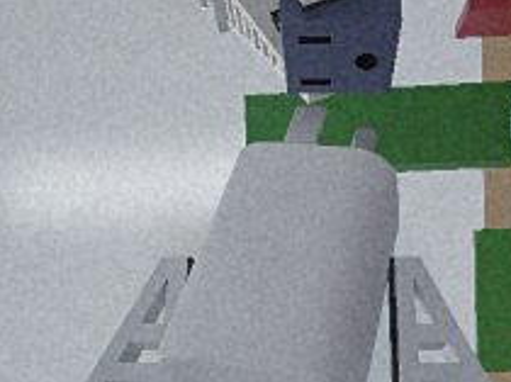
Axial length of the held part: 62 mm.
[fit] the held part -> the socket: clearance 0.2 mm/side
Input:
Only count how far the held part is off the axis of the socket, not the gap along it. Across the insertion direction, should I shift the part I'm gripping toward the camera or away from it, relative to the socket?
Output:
I should shift it toward the camera.
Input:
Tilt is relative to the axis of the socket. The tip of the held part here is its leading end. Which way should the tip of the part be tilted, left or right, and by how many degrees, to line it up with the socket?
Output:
Left, 13 degrees
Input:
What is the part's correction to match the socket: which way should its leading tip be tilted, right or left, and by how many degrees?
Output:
Left, 13 degrees
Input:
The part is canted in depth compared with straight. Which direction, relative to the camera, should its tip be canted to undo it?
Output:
Toward the camera
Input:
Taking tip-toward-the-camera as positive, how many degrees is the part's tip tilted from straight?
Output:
-13 degrees
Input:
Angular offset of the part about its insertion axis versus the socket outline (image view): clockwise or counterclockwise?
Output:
counterclockwise
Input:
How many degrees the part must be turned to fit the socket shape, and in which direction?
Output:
9° clockwise
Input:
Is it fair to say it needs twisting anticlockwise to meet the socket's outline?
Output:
No
